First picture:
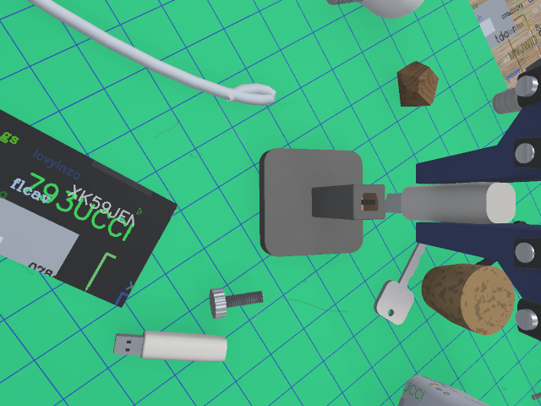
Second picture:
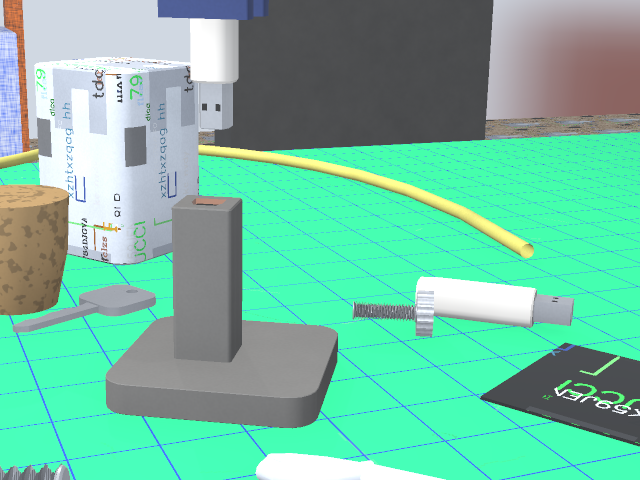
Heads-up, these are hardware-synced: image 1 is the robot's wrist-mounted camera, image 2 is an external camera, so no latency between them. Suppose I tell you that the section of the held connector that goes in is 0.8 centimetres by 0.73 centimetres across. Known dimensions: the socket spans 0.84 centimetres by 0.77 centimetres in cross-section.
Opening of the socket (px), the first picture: (369, 202)
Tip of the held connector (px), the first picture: (393, 203)
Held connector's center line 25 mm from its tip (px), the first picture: (438, 203)
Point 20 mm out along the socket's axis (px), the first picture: (397, 201)
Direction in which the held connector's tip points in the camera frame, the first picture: [-0.33, 0.00, 0.94]
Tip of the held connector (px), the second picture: (214, 127)
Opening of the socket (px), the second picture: (207, 201)
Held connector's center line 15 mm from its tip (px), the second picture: (214, 69)
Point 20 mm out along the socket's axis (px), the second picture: (207, 127)
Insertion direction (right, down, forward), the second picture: [-0.02, 0.97, 0.26]
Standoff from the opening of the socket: 20.0 mm
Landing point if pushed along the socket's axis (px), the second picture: (215, 202)
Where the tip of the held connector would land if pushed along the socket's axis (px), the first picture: (365, 203)
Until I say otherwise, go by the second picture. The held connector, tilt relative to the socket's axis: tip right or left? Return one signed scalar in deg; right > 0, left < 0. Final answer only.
0.0
